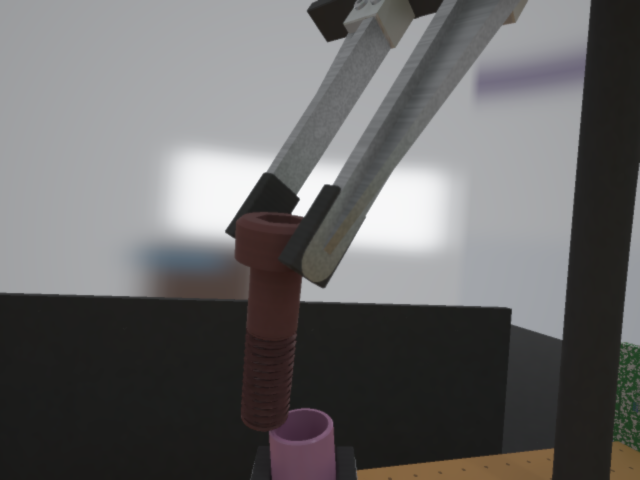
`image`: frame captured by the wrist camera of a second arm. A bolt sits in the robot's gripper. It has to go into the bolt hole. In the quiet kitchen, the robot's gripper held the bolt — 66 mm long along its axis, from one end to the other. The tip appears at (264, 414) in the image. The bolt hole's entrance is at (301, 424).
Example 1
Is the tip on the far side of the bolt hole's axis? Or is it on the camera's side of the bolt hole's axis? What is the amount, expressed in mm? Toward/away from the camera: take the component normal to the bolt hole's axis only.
5.2 mm to the far side
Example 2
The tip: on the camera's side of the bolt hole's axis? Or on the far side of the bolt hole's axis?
Far side
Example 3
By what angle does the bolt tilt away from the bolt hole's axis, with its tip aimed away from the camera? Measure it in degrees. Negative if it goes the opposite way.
13
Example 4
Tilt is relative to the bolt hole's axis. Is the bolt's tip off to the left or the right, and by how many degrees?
The left, 8°
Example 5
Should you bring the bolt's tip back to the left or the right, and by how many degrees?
The right, 8°
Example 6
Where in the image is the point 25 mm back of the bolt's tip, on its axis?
(270, 346)
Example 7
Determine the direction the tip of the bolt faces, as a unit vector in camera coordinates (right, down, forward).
[-0.11, 0.97, 0.23]
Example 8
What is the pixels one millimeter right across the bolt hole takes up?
3.2
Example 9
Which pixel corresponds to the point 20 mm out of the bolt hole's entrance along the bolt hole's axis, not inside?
(297, 362)
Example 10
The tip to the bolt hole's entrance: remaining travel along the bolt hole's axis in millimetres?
2.0 mm
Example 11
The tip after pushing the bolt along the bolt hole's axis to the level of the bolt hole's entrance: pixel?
(265, 420)
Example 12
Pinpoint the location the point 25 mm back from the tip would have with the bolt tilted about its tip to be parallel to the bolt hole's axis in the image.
(260, 339)
